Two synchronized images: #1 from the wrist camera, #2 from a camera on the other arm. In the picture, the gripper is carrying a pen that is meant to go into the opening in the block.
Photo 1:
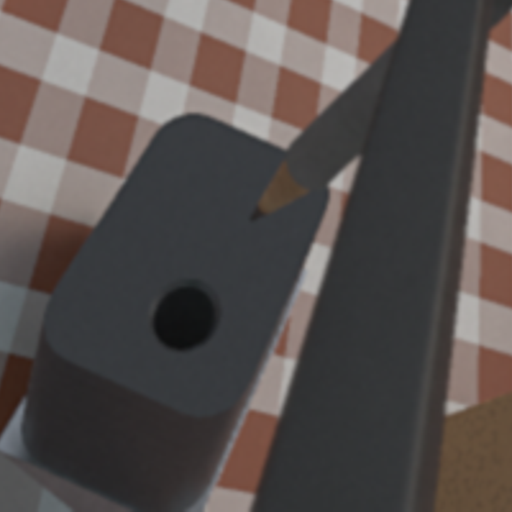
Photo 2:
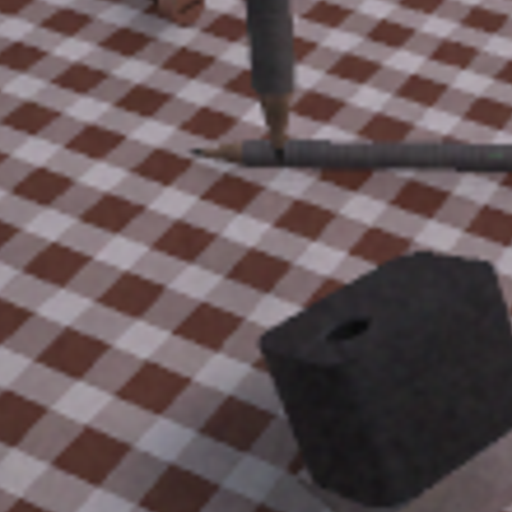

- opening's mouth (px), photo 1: [185, 314]
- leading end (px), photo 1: [252, 219]
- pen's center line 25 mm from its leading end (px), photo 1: [345, 128]
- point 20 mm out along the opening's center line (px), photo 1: [206, 247]
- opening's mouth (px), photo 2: [346, 328]
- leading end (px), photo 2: [279, 164]
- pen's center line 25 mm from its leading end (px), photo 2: [270, 39]
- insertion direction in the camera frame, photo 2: [0.29, 0.88, 0.38]
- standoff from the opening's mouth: 39.2 mm
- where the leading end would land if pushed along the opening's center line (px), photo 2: [345, 343]
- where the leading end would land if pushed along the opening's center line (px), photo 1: [204, 357]
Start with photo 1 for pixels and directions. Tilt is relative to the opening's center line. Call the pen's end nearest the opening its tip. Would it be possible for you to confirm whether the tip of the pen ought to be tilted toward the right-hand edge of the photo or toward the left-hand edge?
It ought to be tilted toward the right-hand edge.
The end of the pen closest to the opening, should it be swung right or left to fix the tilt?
It should be swung right.
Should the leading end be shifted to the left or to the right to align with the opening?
left
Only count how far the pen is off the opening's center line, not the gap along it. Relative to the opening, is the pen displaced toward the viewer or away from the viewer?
Toward the viewer
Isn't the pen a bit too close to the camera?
Yes
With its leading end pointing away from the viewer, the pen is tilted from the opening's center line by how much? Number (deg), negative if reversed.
-3
